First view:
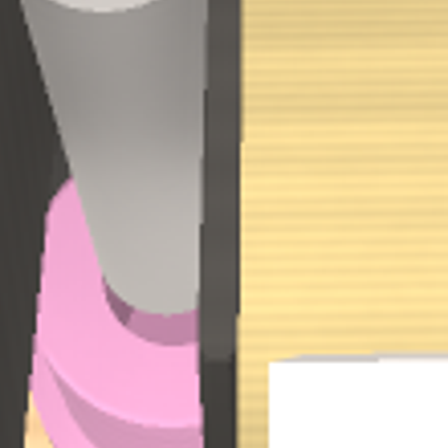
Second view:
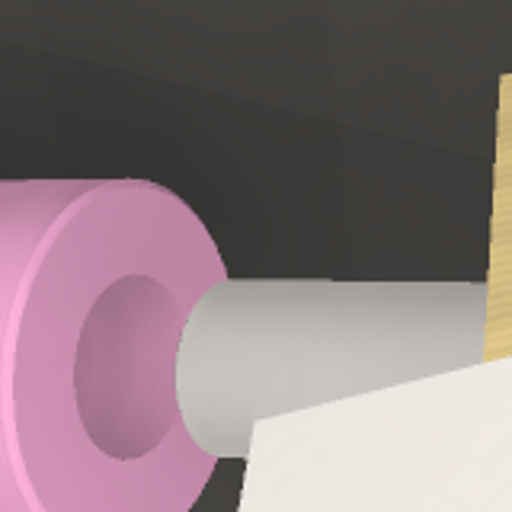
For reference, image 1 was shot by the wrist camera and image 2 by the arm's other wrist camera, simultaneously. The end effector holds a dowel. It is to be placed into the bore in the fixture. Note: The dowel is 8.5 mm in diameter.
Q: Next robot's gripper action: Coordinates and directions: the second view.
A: It's lined up and straight, so guide it straight in.
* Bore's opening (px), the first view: (175, 273)
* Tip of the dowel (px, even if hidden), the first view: (168, 246)
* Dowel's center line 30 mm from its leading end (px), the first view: (133, 56)
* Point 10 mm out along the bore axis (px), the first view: (166, 223)
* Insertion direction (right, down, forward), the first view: [0.00, 0.46, 0.89]
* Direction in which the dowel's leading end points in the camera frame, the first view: [0.00, 0.46, 0.89]
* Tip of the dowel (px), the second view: (221, 367)
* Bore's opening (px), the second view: (132, 366)
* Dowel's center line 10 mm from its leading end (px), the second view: (392, 373)
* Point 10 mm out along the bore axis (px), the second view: (295, 371)
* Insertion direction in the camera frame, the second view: [-0.88, 0.10, 0.47]
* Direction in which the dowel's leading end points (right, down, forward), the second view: [-0.88, 0.10, 0.47]
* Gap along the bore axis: 6 mm
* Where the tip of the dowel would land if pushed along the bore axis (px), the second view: (131, 364)
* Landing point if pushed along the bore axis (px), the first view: (173, 273)
